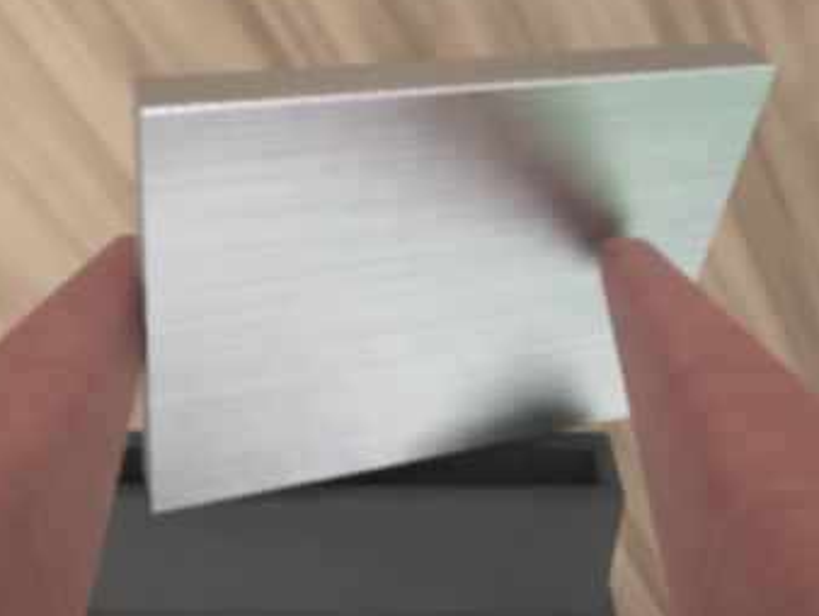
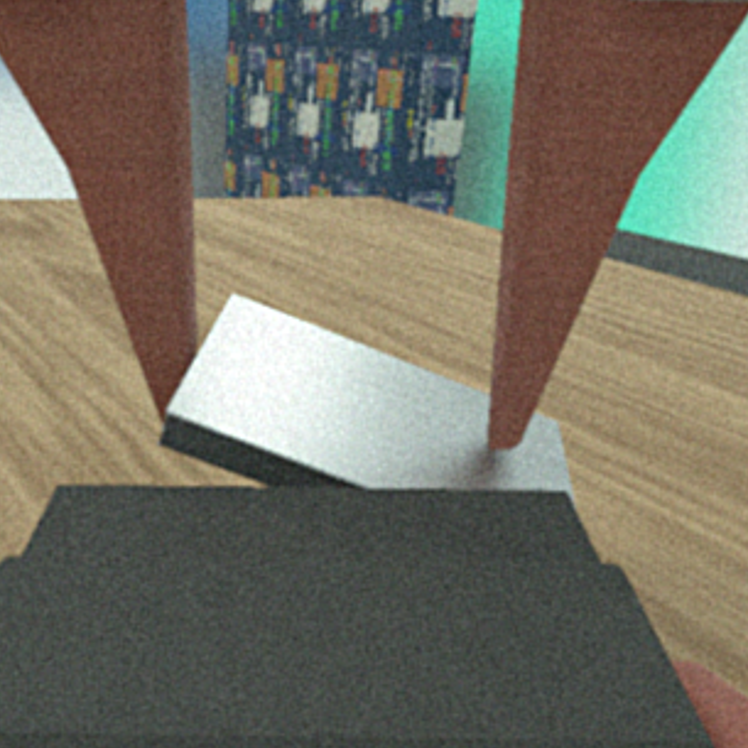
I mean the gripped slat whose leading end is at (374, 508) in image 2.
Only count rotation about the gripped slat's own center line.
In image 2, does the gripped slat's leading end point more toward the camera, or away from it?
toward
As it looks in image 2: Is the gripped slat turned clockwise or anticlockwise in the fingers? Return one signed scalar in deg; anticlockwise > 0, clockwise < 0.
-19
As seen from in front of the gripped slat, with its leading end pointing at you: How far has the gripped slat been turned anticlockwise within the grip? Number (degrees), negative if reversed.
-19
